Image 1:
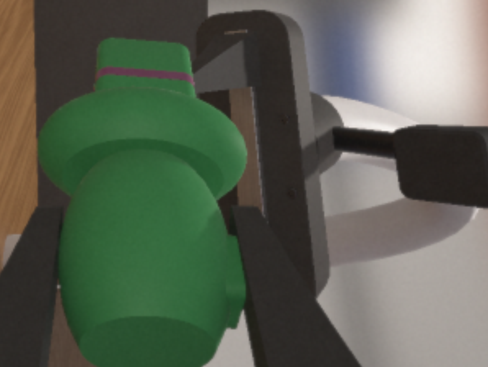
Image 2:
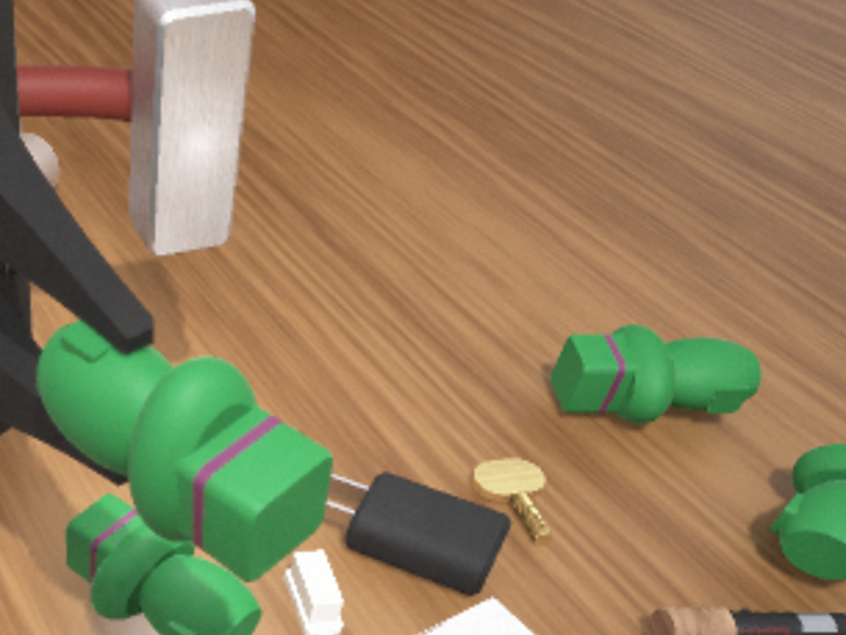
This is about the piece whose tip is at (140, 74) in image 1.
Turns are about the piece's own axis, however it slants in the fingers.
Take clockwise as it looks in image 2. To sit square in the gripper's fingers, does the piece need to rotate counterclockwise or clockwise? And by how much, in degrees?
Clockwise, 5 degrees
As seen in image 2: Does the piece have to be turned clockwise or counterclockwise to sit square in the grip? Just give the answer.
Clockwise
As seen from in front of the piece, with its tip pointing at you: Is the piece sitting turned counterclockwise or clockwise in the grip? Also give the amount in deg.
Counterclockwise, 5 degrees
